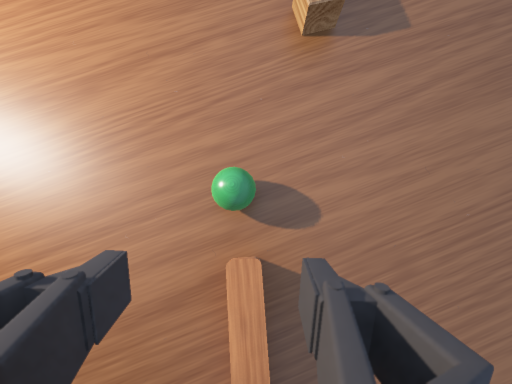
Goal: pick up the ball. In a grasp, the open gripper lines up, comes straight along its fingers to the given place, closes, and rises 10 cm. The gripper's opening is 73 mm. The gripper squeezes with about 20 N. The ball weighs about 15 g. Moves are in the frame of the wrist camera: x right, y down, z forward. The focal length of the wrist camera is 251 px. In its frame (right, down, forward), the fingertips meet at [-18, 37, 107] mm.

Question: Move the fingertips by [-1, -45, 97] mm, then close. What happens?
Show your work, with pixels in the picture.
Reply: Open fingertips: [188, 181] and [278, 184]
Their height above the table: 24 mm
Way in: clear.
The fingers overlap it by 14 mm from their tips.
Width at the pads: 35 mm
Once gripped, the pads press on it about 10° from head-on.
Weight: about 15 g
Center of mass: [233, 188]
The pads can hold that.
Answer: It's held firmly, and lifts cleanly.
